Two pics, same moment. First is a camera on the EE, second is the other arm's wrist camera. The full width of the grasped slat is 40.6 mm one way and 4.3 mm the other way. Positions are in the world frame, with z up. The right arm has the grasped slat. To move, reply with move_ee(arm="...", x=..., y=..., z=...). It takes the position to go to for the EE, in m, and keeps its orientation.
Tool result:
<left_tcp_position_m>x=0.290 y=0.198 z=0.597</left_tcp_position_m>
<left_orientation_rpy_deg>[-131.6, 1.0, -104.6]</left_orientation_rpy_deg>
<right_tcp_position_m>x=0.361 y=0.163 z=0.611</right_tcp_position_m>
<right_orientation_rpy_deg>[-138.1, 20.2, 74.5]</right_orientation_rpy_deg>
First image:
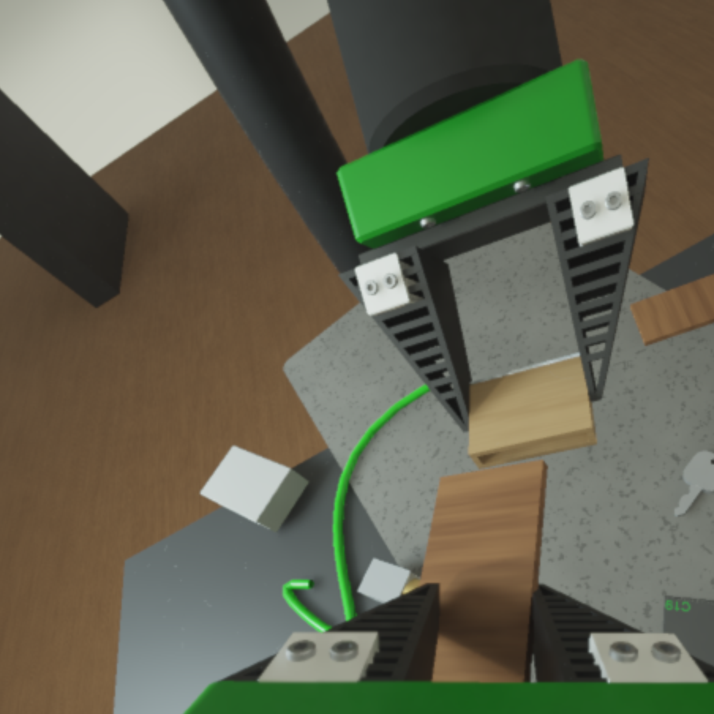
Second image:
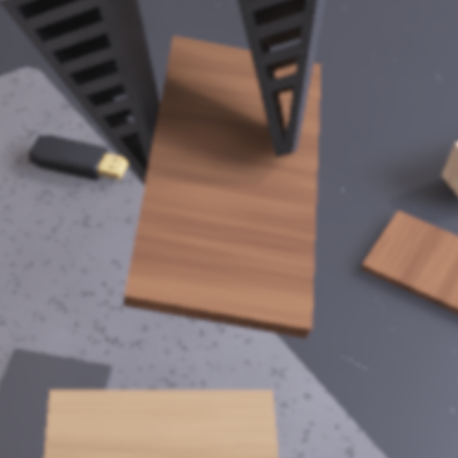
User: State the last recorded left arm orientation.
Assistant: [-131.6, 1.0, -104.6]
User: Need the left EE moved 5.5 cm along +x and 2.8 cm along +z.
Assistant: move_ee(arm="left", x=0.345, y=0.198, z=0.625)
